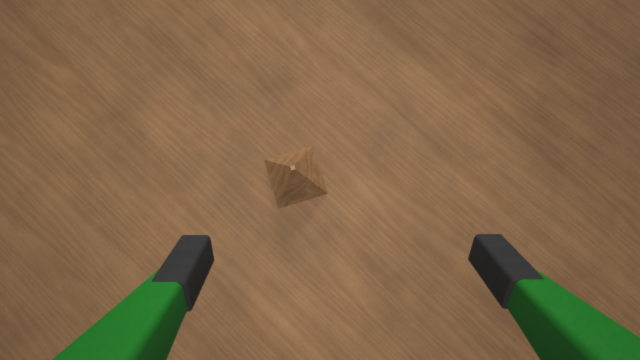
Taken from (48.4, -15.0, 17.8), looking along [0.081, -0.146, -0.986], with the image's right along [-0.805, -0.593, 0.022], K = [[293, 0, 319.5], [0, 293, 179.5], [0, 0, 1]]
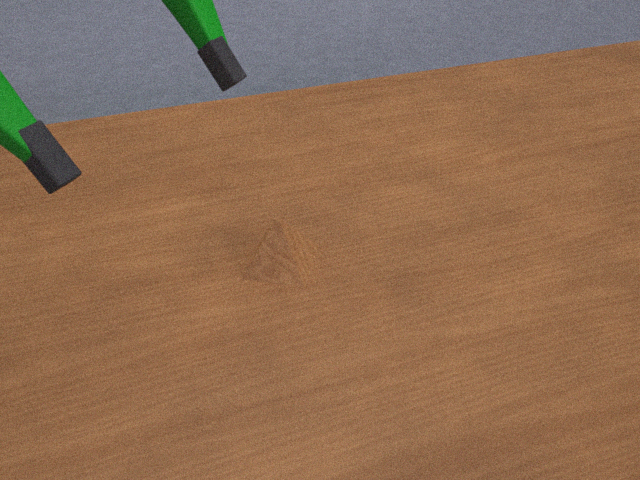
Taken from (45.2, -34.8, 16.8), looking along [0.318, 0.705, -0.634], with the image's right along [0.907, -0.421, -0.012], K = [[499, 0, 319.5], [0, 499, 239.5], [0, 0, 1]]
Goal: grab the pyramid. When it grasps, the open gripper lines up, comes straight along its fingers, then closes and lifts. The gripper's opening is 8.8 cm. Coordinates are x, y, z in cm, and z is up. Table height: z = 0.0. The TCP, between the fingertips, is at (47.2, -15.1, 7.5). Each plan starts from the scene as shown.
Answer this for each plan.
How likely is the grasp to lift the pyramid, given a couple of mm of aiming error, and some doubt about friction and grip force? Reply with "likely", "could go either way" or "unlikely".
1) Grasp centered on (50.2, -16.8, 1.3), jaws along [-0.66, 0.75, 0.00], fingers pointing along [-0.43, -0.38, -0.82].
could go either way
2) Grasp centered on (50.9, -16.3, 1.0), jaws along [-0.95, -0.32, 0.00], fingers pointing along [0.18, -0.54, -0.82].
unlikely
